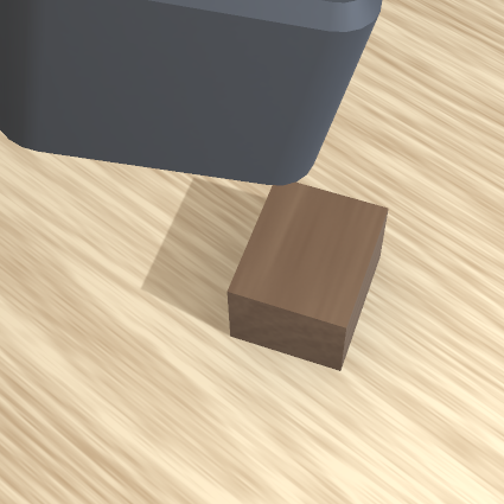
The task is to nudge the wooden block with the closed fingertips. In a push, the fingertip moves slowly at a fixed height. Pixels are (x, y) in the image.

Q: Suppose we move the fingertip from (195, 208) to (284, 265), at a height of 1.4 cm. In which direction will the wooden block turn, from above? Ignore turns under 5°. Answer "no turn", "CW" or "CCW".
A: no turn
